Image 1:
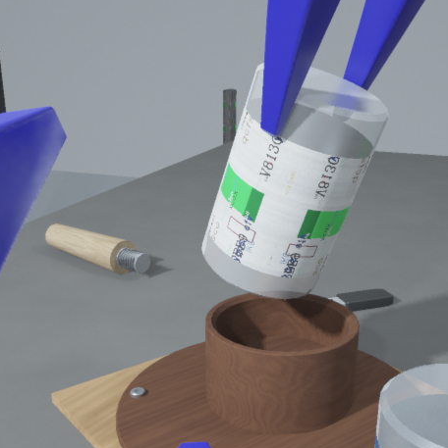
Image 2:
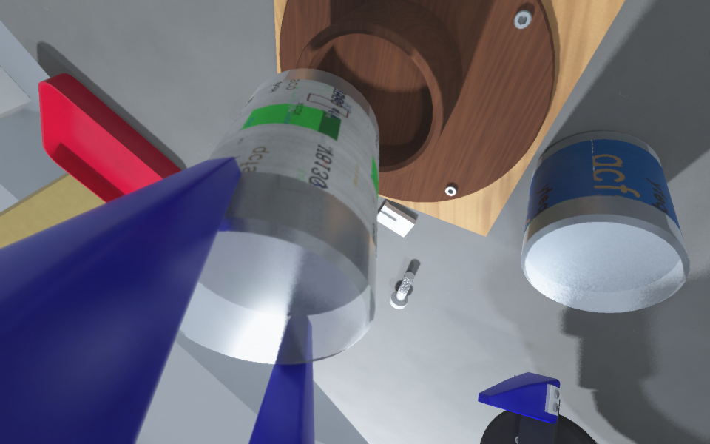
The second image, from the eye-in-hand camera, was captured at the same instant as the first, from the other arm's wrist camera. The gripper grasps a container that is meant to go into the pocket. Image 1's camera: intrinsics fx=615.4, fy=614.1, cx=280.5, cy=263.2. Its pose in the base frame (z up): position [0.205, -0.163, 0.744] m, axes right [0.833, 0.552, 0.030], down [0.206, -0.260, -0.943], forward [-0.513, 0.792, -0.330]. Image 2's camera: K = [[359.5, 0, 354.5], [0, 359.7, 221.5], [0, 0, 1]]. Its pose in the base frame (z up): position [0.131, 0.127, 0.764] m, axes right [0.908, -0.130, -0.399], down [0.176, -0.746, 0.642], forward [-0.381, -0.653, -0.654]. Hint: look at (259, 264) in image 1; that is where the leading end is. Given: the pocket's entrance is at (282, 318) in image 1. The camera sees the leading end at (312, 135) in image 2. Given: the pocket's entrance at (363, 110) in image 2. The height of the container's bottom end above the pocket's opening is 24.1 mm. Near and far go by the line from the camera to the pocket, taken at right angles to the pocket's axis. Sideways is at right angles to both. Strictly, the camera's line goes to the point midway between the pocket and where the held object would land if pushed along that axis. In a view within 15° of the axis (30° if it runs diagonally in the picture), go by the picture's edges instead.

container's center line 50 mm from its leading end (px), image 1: (294, 169)
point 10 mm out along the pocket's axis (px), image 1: (283, 299)
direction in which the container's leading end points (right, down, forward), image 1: [-0.32, 0.82, 0.48]
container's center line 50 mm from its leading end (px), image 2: (288, 211)
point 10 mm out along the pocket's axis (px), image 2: (354, 120)
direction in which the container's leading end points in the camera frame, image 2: [0.06, -0.66, 0.75]
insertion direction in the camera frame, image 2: [0.40, -0.64, 0.65]
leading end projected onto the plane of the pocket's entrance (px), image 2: (337, 110)
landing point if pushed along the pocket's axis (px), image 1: (258, 312)
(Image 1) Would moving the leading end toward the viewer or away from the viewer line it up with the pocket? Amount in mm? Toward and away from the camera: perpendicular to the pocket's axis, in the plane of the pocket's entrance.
toward, 6.7 mm
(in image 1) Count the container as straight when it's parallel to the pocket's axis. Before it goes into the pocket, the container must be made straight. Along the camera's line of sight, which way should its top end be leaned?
Away from the camera
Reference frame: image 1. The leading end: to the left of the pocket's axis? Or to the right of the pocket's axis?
left
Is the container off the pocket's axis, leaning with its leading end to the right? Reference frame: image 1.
no
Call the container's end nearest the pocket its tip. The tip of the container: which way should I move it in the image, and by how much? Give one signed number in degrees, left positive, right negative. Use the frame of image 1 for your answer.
-16.8°
